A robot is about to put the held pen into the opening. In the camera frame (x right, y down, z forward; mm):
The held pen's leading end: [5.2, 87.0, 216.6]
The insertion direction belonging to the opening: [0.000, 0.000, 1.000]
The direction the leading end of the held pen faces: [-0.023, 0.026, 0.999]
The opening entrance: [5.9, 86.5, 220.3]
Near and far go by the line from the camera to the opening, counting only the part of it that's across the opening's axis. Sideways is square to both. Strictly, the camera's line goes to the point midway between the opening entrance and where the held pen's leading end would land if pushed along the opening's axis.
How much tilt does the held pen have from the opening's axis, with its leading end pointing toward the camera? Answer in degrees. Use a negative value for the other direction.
-1.4

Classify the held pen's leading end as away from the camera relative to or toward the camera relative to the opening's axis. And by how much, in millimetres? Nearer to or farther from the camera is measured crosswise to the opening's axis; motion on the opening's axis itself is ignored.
away, 0.5 mm

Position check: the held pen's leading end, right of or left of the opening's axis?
left

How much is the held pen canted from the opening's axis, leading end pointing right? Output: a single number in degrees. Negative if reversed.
-1.4
